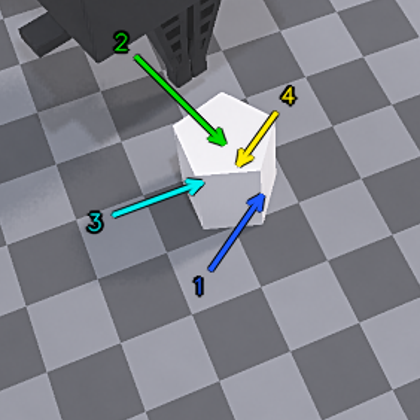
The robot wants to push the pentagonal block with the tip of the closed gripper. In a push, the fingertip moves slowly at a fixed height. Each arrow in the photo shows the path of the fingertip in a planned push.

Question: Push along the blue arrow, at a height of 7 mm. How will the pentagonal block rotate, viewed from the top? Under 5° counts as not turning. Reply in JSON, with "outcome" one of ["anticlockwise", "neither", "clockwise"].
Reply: {"outcome": "anticlockwise"}
